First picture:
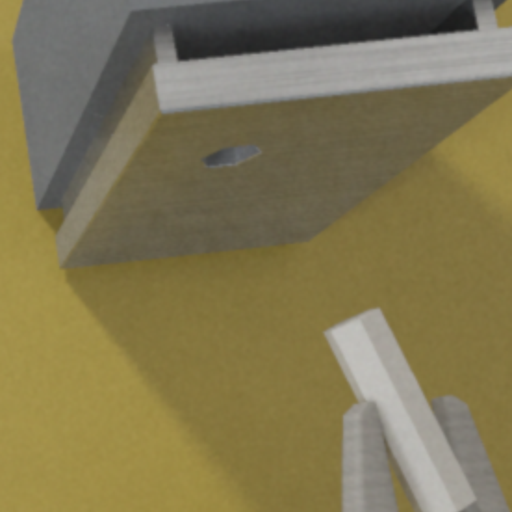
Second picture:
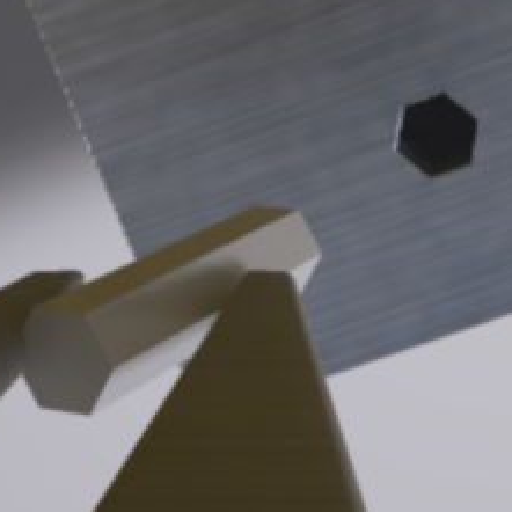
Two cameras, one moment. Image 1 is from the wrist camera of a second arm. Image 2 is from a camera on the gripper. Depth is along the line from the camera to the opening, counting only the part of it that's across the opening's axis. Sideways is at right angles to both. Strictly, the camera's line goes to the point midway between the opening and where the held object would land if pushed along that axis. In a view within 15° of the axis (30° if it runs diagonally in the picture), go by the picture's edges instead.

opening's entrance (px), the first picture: (230, 156)
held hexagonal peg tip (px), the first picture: (350, 320)
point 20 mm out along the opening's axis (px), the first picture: (250, 269)
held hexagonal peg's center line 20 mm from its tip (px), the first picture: (405, 428)
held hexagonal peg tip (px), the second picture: (278, 248)
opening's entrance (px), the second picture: (436, 135)
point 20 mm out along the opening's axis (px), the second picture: (426, 173)
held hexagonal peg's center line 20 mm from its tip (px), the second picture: (166, 307)
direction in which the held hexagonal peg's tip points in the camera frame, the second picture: [0.35, -0.18, 0.92]
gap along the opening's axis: 30.7 mm
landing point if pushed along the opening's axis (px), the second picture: (318, 179)
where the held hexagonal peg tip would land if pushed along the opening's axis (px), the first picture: (317, 146)
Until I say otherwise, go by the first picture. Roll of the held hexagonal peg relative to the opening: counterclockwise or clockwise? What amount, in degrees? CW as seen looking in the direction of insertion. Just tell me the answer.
clockwise, 20°
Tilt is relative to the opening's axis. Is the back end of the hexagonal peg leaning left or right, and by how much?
Right, 15°
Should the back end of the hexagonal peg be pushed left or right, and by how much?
Left, 15°
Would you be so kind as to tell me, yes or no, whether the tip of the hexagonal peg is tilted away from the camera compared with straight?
No
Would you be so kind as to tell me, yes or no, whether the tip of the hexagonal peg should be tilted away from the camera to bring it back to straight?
Yes
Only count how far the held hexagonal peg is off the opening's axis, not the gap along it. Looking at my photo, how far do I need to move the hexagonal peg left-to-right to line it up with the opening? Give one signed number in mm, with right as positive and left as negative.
-14.1 mm
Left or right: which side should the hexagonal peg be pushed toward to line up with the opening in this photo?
left
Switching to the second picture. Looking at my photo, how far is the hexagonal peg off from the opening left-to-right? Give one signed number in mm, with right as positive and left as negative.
-14.2 mm
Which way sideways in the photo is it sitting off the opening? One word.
left
